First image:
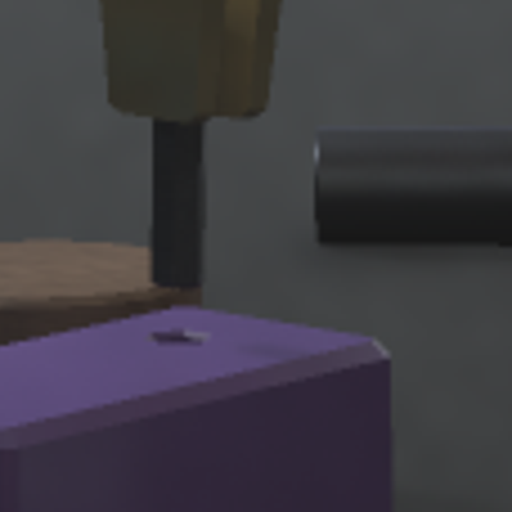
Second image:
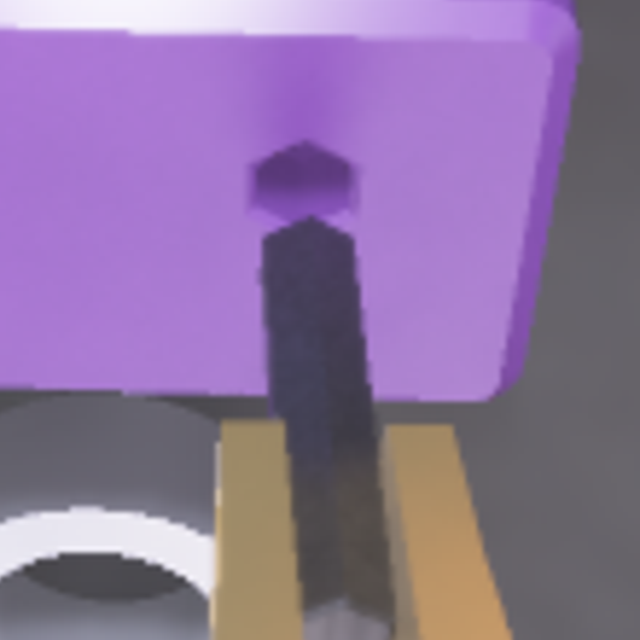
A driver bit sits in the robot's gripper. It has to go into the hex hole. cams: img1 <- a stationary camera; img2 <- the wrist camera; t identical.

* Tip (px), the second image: (306, 252)
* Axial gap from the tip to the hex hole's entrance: 6 mm
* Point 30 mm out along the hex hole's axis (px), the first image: (171, 79)
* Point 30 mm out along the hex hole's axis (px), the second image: (305, 531)
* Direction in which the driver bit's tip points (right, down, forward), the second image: [0.00, -0.74, 0.68]
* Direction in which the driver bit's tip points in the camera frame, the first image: [-0.02, 1.00, -0.03]
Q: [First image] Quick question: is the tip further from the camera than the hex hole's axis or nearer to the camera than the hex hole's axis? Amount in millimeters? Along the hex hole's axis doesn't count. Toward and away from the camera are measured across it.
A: 0 mm
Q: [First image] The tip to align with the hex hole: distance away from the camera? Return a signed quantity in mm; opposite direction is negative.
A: 0
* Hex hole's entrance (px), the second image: (303, 192)
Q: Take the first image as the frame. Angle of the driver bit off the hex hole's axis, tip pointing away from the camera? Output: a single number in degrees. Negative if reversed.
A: -2
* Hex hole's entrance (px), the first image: (177, 337)
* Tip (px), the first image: (177, 285)
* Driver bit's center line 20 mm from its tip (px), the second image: (326, 483)
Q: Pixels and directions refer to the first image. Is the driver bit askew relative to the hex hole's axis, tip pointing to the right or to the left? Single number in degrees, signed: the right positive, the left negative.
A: -3
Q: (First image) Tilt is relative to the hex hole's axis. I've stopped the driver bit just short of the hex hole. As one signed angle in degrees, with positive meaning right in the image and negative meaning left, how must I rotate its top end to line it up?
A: -3°
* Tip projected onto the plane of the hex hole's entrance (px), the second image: (305, 192)
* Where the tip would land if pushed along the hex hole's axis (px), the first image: (178, 337)
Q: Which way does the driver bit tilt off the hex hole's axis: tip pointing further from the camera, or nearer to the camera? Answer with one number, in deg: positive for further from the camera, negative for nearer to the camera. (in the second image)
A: -1
